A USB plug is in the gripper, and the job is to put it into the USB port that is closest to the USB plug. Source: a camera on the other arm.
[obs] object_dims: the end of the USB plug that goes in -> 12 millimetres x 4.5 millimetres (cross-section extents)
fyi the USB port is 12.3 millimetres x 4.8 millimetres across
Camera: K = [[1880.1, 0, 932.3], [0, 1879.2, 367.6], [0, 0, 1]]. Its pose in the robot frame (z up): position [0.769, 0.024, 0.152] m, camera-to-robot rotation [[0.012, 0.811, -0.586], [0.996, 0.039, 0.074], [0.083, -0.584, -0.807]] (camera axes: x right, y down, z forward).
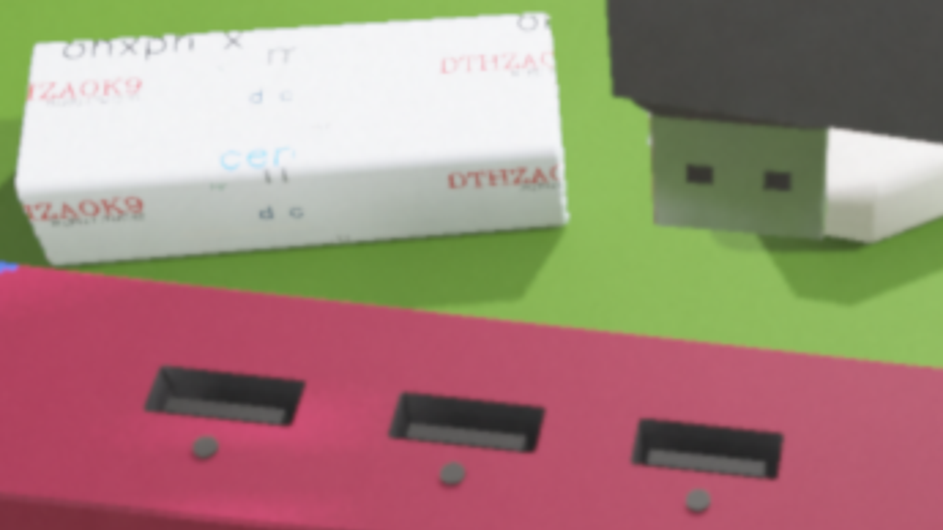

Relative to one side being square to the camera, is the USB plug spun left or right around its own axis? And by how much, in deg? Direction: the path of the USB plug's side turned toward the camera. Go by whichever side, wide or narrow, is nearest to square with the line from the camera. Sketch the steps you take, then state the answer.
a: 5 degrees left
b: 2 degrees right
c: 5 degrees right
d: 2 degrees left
Across its lower end, its midline runs from [657, 204] to [825, 218]
Square to the camera, that would run from [656, 210] to [826, 213]
So it's rolled about 5° left
Answer: a
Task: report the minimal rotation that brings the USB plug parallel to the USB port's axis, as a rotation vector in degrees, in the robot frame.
[0, 3, 0]
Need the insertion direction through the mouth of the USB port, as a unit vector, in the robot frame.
[0.00, 0.00, -1.00]
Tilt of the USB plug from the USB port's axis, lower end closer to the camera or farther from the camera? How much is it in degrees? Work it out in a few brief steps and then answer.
If it were straight, the USB plug would be seen about 40° from end-on
It's seen about 44° from end-on
Its rear end leans 44 - 40 = 4° farther from the camera, so its lower end points closer to the camera
Answer: Closer, 4 degrees
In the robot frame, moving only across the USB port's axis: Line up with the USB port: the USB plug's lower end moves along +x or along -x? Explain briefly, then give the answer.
Move right ≈ -2.8 mm, along [-0.06, 1.00, 0.00]
Move farther from the camera ≈ -0.8 mm, along [-1.00, -0.06, 0.00]
x: -2.8 × -0.06 + -0.8 × -1.0 = 1.0 mm
Answer: +x
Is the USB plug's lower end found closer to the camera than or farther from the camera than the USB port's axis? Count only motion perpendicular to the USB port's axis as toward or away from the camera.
Farther
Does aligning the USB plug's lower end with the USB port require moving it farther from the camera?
No
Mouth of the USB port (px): [707, 448]
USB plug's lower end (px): [741, 211]
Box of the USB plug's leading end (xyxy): [652, 182, 828, 241]
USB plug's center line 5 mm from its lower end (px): [741, 161]
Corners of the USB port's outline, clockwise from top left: [638, 416], [785, 432], [778, 481], [628, 464]
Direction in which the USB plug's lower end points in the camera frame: [-0.08, 0.63, 0.78]
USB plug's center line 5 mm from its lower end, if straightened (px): [741, 164]
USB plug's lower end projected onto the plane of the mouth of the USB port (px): [741, 440]
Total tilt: 3 degrees
